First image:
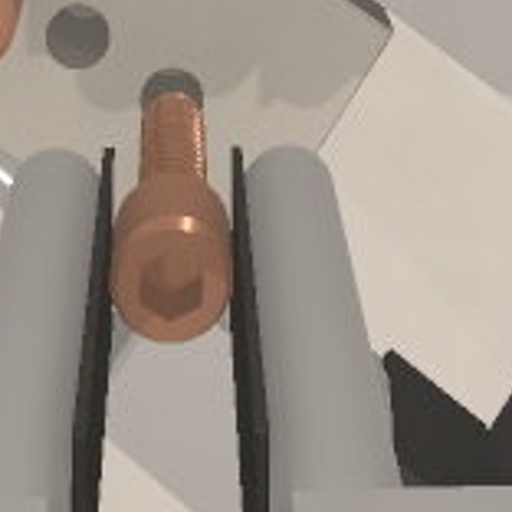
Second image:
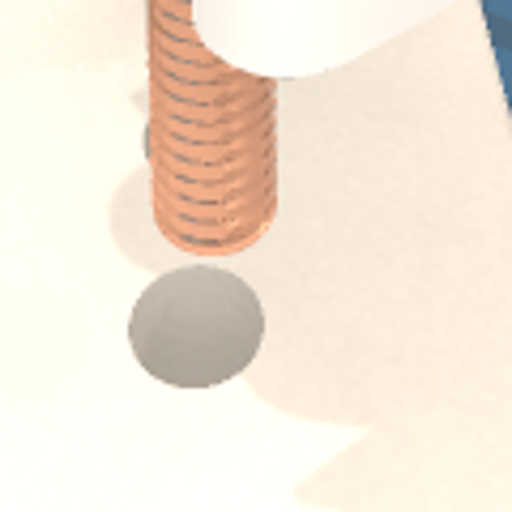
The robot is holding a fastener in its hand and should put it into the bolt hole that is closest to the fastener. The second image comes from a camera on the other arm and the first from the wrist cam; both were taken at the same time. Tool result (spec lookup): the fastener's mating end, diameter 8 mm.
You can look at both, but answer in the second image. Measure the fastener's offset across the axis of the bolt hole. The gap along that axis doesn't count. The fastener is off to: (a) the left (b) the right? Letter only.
b

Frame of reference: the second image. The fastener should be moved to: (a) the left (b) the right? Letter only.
a

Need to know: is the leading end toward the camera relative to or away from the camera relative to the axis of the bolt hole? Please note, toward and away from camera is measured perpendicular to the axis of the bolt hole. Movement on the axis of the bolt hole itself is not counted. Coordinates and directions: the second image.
Away
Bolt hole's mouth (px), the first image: (172, 100)
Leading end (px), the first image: (172, 122)
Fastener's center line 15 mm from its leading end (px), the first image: (172, 203)
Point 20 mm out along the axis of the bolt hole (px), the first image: (171, 202)
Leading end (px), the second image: (214, 206)
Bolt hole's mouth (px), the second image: (196, 324)
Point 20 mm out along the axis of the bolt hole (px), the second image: (191, 30)
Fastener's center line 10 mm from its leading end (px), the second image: (212, 59)
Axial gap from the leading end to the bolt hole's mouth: 7 mm
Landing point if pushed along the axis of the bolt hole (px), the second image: (216, 312)
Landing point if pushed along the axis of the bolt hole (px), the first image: (172, 89)
